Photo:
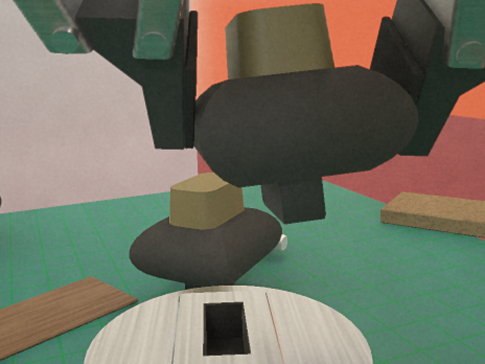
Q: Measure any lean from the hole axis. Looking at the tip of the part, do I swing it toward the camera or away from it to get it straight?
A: Away
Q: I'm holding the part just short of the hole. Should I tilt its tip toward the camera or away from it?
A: Away from the camera.
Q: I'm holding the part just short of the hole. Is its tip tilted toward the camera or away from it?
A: Toward the camera.
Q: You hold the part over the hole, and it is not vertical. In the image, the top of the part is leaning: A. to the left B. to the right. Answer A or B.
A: A
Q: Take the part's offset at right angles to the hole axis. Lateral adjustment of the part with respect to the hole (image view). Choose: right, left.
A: Left
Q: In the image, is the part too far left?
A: No
